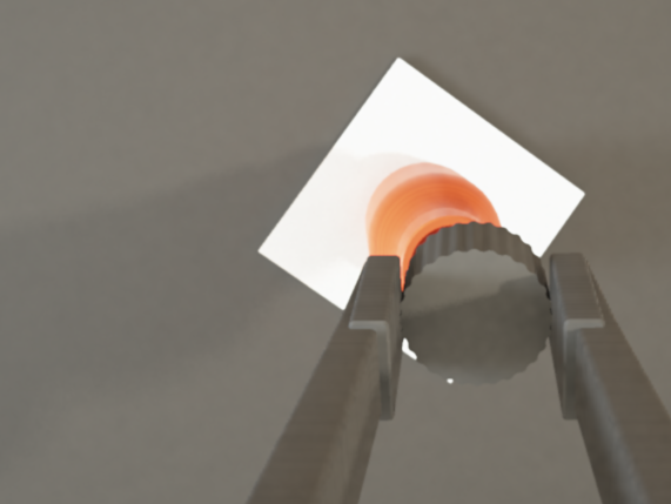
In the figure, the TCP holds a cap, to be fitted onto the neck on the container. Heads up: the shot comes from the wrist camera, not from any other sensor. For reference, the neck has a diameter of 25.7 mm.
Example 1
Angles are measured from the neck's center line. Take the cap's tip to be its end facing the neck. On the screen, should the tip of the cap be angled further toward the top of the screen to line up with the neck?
No
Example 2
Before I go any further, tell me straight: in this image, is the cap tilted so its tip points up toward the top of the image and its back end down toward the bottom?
Yes
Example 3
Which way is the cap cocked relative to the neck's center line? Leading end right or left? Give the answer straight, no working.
right
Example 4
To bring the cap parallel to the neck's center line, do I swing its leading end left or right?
left
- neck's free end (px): (452, 267)
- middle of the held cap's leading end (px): (475, 286)
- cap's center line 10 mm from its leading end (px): (475, 309)
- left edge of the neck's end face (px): (402, 269)
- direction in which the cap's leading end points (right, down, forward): [0.04, -0.28, 0.96]
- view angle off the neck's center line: 14°
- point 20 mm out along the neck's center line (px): (464, 287)
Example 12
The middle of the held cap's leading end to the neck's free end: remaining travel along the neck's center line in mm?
Unclear from nearly end-on: probably 3 to 24 mm. A look from the side would help.
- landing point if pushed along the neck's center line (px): (464, 269)
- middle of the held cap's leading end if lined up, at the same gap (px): (462, 284)
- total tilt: 17°
